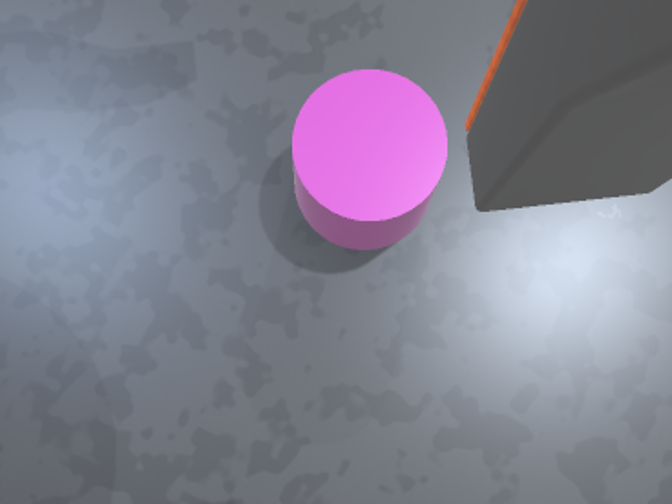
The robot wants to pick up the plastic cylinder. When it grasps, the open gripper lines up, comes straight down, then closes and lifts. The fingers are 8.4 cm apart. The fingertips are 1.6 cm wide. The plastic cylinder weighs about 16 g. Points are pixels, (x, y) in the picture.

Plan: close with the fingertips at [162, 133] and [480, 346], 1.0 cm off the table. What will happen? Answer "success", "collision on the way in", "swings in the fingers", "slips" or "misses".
slips
